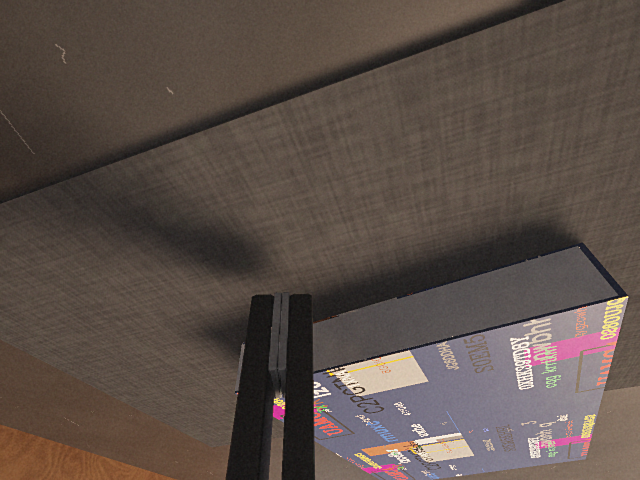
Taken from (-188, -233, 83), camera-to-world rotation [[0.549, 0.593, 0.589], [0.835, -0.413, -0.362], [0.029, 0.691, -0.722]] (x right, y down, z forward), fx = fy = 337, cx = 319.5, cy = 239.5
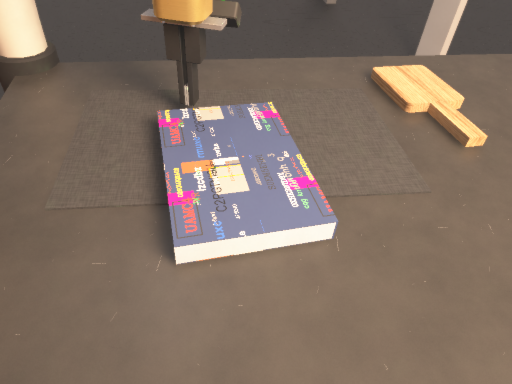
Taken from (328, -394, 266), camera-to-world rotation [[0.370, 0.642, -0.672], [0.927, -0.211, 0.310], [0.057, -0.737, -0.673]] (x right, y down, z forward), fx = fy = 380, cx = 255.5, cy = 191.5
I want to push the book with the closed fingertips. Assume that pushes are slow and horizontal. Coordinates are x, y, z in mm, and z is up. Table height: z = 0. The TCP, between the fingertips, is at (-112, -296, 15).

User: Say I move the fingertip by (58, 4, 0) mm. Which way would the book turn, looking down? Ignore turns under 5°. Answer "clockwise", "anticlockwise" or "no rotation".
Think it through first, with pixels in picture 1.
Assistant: The push goes from (284, 309) to (372, 368).
In picture 1, it goes mostly right.
The center of mass is at (447, 412). Projected to the push's height, it's at (448, 417).
The push's line passes through the center of mass.
Pushing right, through the center of mass, slides it with almost no turn.
Answer: no rotation
